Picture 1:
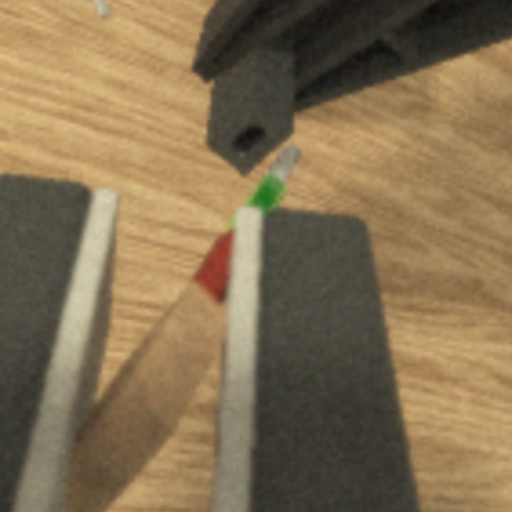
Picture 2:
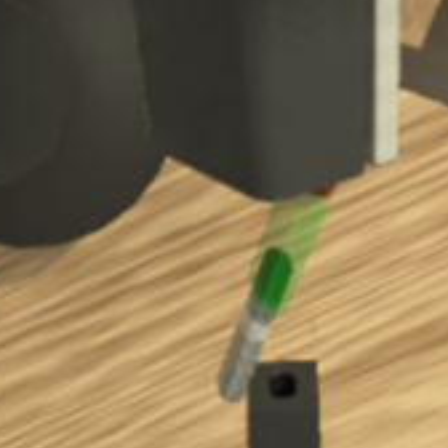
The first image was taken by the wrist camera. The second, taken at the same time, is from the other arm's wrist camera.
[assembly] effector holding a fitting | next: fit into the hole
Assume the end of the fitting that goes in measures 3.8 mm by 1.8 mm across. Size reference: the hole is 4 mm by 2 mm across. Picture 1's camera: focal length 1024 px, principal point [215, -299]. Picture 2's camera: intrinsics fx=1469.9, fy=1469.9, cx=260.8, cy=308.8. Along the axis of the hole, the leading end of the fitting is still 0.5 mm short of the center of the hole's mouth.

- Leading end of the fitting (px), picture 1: [287, 158]
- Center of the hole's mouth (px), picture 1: [249, 139]
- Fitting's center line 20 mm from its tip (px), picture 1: [225, 262]
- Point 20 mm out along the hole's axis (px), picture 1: [239, 298]
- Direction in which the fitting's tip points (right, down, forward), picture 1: [0.33, -0.03, 0.94]
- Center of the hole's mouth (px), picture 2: [282, 384]
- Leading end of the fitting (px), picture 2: [228, 389]
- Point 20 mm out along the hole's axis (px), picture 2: [276, 145]
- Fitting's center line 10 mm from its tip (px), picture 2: [271, 280]
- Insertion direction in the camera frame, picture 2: [0.03, 0.89, 0.46]
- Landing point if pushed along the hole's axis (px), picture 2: [228, 395]
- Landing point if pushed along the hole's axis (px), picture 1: [287, 155]
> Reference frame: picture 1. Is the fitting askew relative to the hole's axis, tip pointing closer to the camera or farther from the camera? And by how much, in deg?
14° farther
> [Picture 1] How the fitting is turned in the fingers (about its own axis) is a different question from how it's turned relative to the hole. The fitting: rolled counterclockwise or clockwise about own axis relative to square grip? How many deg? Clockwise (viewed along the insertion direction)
31° clockwise
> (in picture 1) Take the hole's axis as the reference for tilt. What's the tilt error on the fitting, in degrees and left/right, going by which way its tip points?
16° right
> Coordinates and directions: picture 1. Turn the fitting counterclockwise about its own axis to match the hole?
No
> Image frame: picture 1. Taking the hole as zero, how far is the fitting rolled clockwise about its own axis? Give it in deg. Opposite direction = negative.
-8
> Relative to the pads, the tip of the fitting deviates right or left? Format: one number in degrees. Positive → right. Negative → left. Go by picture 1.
16
